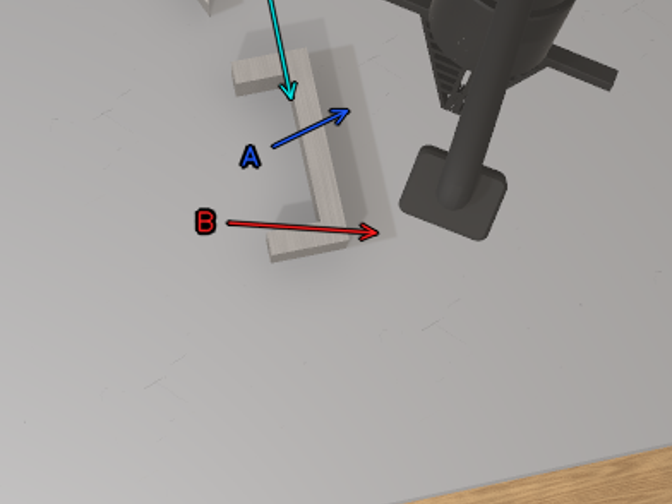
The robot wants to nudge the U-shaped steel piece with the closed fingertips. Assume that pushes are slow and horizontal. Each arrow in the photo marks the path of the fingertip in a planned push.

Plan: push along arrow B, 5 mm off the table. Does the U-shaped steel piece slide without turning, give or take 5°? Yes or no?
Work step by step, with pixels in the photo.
The push goes from [228, 223] to [375, 232].
In the photo, it goes mostly right.
The center of mass is at [301, 152].
The push's line passes below the center of mass.
Pushing right, below the center of mass, turns it counterclockwise.
Answer: No
